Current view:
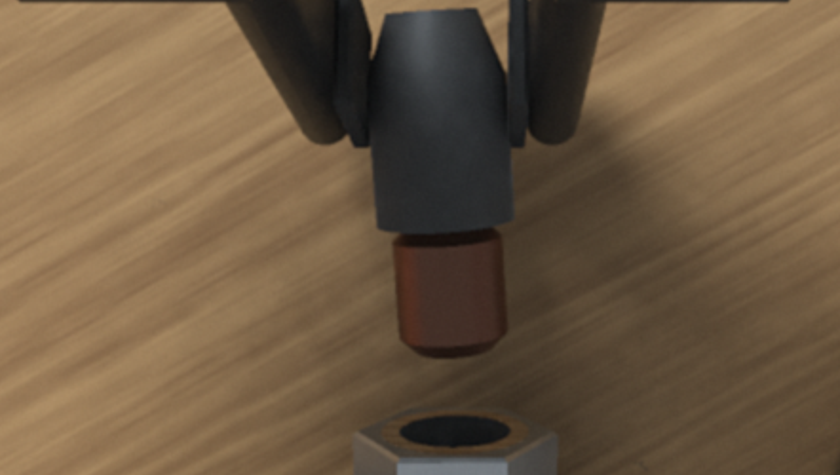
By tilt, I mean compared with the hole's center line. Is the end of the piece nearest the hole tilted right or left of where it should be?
right
